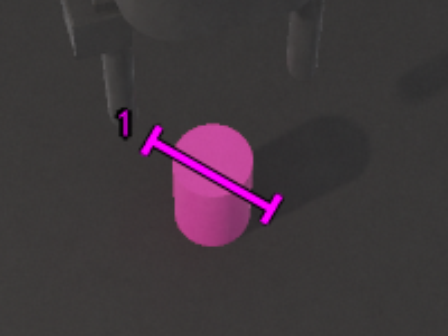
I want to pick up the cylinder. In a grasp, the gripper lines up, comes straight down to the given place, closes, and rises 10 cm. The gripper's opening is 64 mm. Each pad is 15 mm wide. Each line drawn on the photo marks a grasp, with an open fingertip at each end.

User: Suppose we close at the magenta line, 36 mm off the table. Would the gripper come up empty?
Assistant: No
